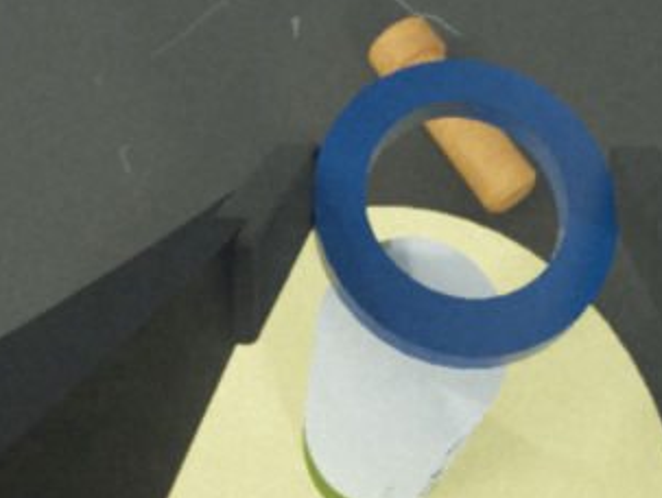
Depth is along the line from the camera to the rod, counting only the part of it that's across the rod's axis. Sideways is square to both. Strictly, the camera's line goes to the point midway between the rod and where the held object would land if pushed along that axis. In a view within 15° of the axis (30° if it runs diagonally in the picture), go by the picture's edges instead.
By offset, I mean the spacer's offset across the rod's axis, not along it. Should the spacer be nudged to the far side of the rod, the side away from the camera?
No
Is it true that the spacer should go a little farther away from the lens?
No
